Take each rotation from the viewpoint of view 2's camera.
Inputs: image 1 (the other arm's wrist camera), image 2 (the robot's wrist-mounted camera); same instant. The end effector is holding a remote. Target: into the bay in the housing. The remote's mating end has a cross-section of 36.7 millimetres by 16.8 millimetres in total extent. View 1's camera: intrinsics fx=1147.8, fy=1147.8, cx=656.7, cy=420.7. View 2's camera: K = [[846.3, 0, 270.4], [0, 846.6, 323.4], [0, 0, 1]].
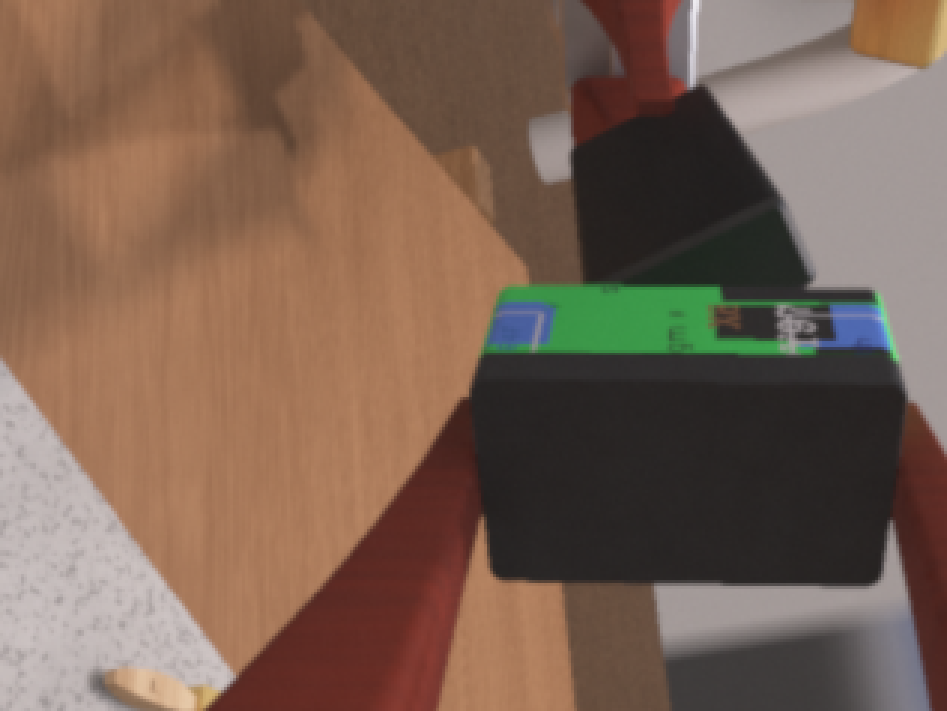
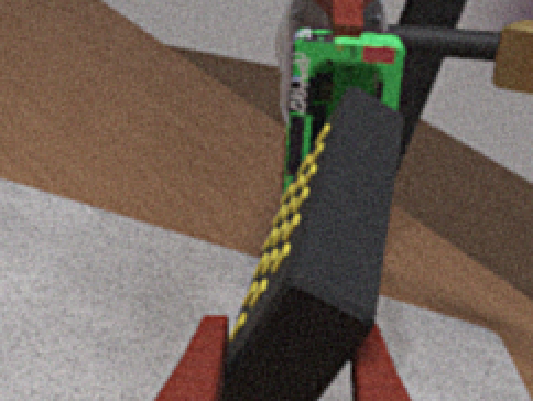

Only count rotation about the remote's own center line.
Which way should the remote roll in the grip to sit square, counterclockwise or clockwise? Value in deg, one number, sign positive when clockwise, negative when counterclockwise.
-26
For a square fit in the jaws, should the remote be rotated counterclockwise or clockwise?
counterclockwise
